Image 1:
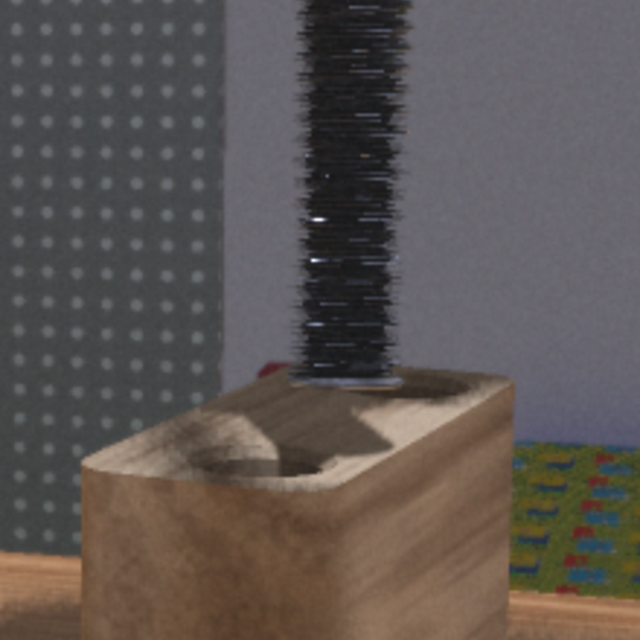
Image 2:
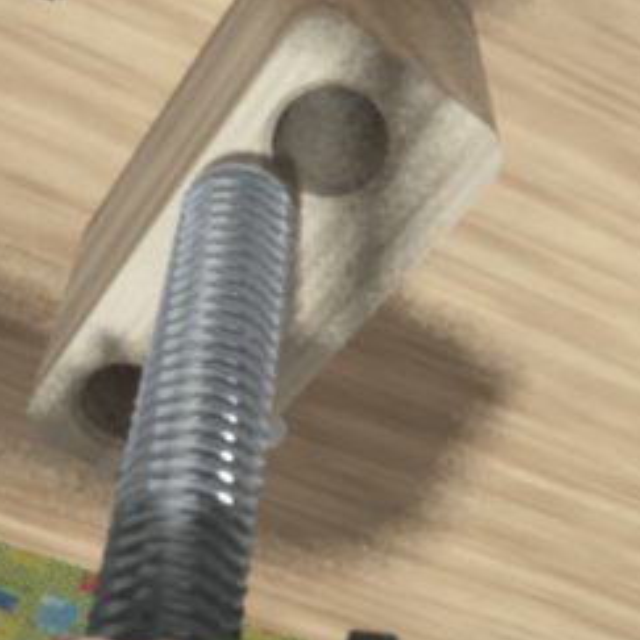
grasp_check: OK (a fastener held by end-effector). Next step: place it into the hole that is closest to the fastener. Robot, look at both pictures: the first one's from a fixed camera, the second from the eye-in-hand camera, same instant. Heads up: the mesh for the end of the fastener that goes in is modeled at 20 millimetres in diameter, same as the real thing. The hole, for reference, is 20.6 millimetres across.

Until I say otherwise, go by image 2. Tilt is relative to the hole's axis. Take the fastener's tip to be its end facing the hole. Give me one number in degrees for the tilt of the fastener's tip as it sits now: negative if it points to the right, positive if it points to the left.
-2°

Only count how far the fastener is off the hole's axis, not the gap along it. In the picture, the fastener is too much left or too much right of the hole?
Too much left

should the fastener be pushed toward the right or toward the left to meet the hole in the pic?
toward the right

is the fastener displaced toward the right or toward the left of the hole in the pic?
toward the left

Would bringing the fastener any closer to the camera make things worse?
No

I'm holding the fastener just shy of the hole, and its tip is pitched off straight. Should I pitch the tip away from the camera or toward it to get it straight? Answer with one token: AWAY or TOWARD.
AWAY
